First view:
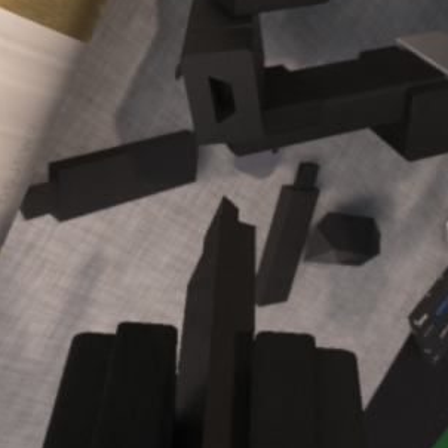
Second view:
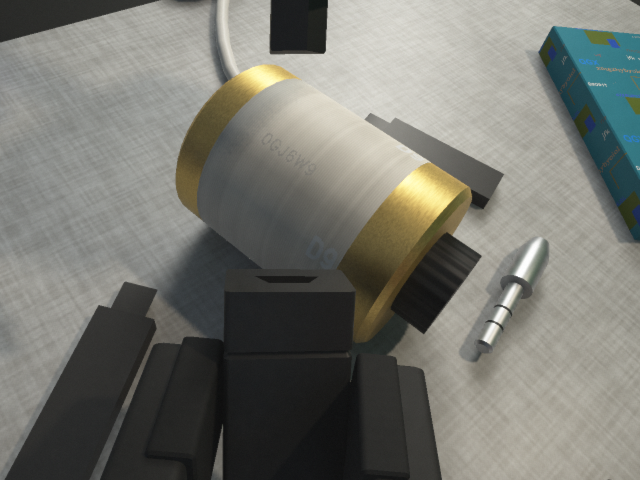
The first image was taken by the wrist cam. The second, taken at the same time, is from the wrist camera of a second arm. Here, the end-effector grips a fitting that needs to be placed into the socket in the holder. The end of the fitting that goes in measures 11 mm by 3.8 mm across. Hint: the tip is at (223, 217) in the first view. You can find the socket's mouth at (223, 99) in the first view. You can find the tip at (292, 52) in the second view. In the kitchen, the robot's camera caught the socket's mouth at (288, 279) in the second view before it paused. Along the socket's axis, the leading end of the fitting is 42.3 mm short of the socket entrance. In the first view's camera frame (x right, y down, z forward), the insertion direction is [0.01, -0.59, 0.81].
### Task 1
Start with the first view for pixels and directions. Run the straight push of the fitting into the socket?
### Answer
No. Turn the fitting 29° counterclockwise, as seen from its rear end. Move the fitting 2.2 mm left. Then slide it straight in.
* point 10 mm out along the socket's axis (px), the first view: (220, 122)
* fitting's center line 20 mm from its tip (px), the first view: (218, 295)
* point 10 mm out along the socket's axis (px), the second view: (289, 229)
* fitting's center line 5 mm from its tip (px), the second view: (293, 22)
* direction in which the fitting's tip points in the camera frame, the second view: [-0.05, 0.98, 0.20]
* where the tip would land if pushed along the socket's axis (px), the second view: (285, 282)
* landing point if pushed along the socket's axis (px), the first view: (232, 101)
